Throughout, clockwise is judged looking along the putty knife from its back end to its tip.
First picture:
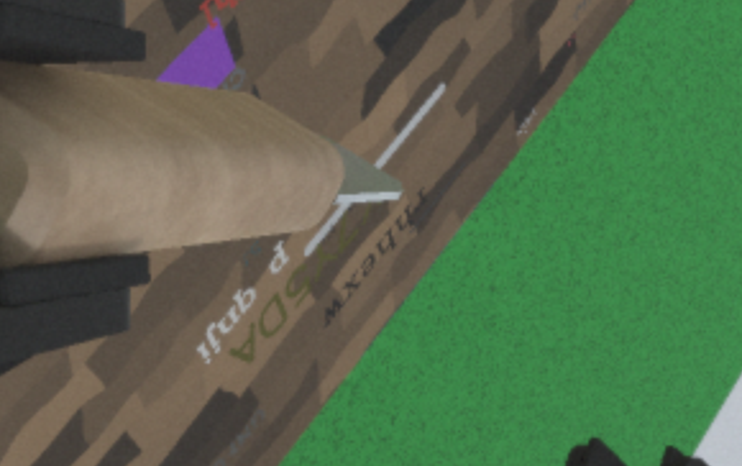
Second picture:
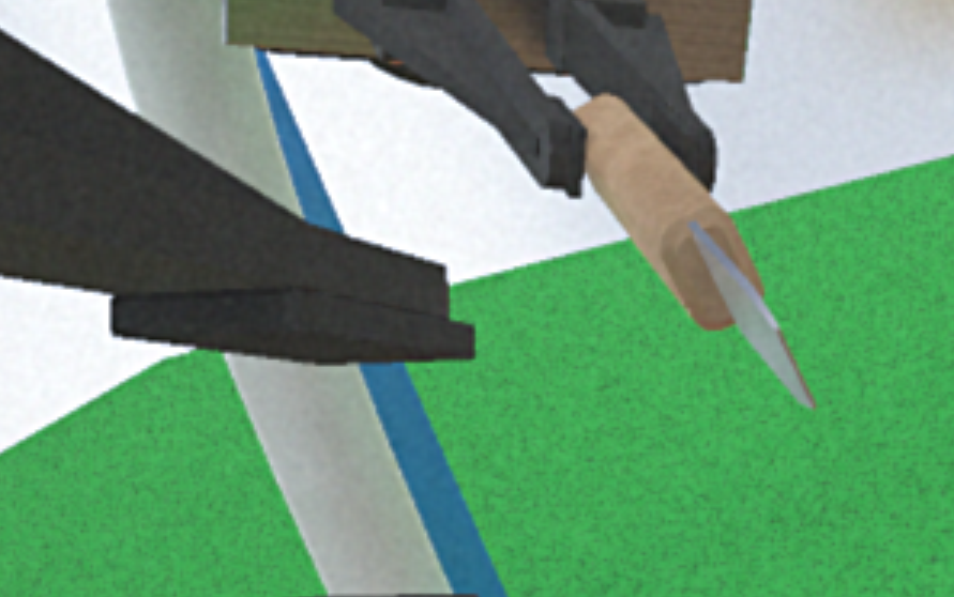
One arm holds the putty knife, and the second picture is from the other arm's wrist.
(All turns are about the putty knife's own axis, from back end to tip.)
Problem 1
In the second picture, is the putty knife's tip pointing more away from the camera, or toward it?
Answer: toward
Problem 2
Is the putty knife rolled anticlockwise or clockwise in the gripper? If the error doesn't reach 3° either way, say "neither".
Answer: clockwise
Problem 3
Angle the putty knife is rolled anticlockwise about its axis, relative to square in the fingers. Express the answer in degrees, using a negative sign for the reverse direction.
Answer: -31.4
